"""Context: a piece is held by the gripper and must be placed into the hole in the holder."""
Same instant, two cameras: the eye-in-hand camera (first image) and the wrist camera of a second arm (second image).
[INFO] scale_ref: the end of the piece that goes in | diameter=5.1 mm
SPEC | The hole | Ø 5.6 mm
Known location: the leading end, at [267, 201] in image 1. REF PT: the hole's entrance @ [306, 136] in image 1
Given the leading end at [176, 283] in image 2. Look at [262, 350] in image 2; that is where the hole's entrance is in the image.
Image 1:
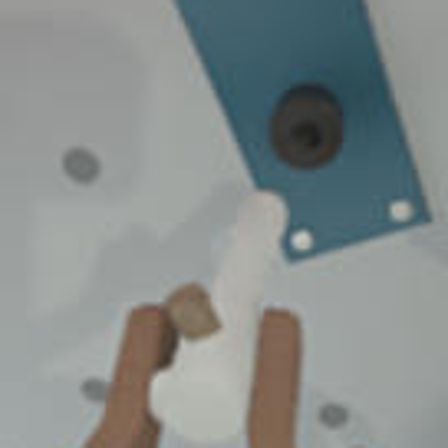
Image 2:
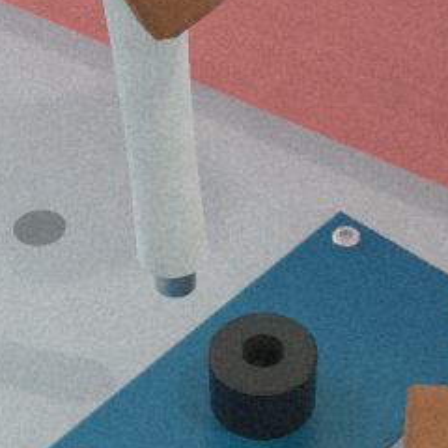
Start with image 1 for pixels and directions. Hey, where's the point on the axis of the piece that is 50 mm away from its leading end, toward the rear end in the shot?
[215, 371]

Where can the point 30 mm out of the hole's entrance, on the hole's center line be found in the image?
[295, 205]

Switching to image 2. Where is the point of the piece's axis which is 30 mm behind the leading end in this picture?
[153, 73]

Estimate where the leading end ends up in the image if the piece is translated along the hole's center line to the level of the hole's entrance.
[180, 341]

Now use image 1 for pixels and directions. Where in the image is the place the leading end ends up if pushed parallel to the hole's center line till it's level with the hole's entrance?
[273, 178]

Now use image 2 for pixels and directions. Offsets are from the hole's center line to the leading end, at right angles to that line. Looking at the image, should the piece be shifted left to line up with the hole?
No

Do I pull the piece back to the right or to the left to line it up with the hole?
right

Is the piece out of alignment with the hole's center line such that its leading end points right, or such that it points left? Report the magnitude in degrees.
Right, 1.6°

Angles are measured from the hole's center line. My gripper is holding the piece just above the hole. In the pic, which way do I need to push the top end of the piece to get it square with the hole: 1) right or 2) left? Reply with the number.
1

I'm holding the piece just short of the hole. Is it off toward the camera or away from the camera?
It's off away from the camera.

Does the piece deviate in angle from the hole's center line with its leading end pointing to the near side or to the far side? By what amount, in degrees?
Near side, 1.8°

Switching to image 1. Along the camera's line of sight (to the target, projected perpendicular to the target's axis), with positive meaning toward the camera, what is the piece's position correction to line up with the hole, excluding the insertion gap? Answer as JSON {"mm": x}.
{"mm": 9.6}

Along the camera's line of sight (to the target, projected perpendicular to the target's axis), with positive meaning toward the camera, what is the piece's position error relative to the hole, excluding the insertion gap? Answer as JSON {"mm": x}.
{"mm": -9.6}

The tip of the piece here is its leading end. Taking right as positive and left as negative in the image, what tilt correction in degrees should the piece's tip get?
-2.1°

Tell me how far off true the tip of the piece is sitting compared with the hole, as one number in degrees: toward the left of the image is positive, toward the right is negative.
-2.1°
